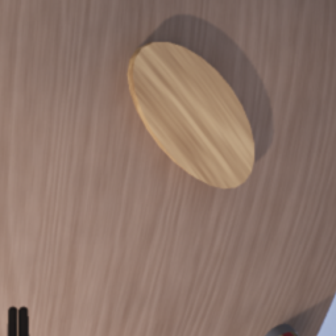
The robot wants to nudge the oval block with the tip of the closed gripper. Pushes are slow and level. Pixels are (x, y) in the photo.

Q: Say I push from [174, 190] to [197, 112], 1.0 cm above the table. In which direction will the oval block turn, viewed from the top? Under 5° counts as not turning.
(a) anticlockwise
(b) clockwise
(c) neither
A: c
